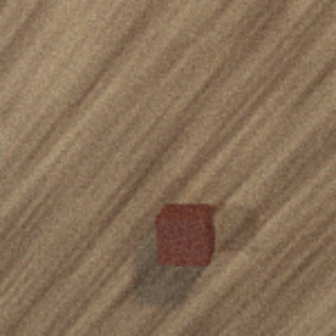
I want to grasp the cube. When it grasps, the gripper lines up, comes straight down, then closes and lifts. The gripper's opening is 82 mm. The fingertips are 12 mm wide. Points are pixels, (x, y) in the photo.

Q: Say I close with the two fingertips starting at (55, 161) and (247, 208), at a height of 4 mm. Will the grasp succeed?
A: No
